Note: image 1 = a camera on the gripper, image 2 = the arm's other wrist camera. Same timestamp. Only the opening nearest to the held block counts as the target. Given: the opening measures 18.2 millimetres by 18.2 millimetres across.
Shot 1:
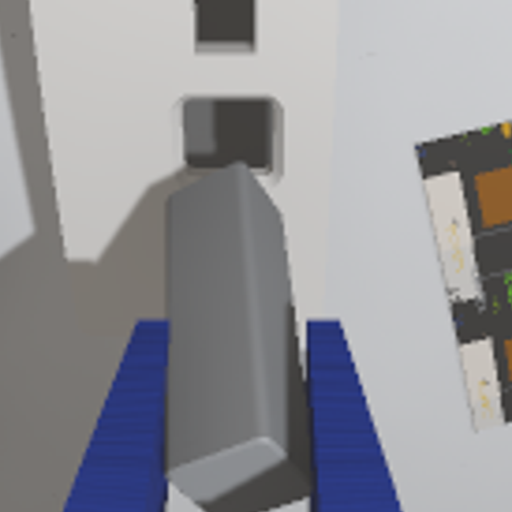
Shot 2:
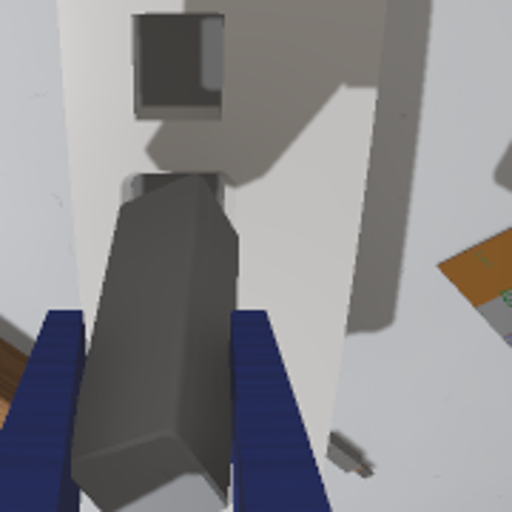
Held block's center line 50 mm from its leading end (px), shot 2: (155, 416)
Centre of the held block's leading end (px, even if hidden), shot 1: (225, 206)
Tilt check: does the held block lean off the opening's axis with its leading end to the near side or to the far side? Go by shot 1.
Near side
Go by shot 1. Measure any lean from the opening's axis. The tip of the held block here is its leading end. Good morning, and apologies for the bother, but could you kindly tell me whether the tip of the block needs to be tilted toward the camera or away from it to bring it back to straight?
Away
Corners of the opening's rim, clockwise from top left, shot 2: (130, 179), (226, 179), (223, 253), (133, 253)
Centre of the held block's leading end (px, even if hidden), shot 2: (179, 223)
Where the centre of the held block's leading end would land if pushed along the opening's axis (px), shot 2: (179, 187)
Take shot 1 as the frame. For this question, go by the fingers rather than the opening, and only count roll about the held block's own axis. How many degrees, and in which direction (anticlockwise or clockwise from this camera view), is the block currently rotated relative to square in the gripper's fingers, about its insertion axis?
28°, anticlockwise
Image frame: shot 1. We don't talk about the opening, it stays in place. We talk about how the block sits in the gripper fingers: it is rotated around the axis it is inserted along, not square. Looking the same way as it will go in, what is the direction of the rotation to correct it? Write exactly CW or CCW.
CW
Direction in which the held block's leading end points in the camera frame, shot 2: [0.07, -0.56, 0.83]
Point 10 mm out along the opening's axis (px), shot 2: (178, 249)
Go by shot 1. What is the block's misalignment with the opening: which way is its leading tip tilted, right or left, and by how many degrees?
Left, 4 degrees
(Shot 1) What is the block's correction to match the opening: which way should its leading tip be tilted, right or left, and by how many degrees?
Right, 4 degrees
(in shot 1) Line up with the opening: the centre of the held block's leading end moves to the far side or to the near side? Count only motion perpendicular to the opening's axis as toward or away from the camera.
Near side
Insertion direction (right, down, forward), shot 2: [0.00, -0.61, 0.79]
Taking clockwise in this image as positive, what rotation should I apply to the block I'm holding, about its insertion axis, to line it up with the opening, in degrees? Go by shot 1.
+29°
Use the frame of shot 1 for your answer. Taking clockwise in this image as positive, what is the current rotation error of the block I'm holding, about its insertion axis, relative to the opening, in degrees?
-29°
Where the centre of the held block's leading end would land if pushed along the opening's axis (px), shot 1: (227, 174)
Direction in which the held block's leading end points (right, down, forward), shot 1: [-0.07, -0.66, 0.75]
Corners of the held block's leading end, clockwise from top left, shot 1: (167, 196), (241, 160), (281, 217), (210, 249)
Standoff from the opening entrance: 11 mm
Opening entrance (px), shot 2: (178, 217)
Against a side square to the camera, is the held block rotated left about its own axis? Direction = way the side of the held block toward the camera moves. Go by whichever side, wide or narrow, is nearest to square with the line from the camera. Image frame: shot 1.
Yes
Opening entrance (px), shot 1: (227, 143)
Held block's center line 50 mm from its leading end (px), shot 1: (238, 412)
